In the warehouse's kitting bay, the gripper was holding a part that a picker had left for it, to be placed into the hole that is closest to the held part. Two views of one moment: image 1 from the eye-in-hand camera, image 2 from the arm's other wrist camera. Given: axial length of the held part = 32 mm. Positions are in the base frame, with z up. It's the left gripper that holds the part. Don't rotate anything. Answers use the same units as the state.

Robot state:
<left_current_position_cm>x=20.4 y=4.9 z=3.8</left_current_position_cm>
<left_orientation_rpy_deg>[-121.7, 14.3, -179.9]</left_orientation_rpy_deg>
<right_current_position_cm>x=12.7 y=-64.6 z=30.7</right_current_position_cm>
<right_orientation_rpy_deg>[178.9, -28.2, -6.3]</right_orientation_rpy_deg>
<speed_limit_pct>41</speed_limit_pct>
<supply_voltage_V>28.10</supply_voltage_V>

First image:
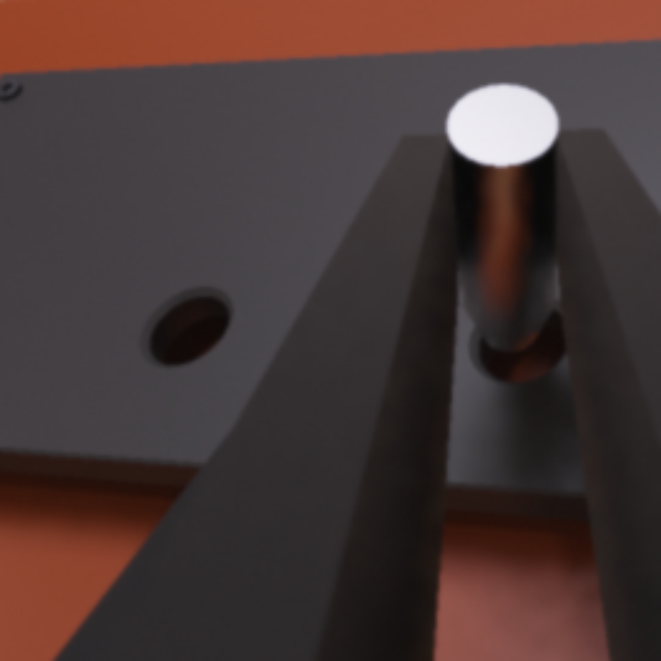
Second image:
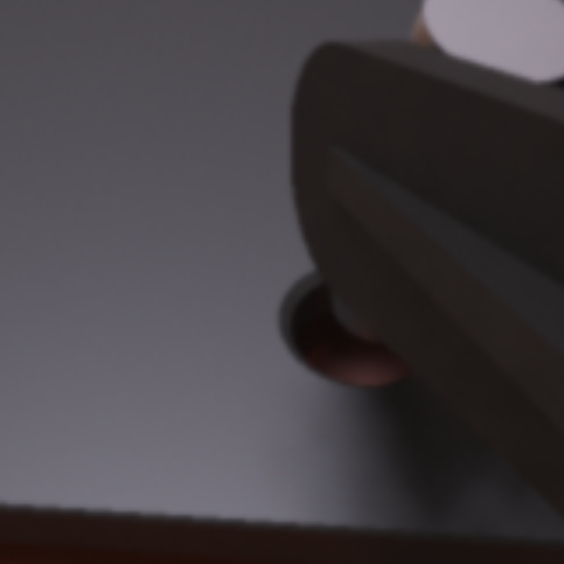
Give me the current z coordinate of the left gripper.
3.8
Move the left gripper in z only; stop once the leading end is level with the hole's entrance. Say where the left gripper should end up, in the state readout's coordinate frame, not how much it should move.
x=20.4 y=4.9 z=3.2
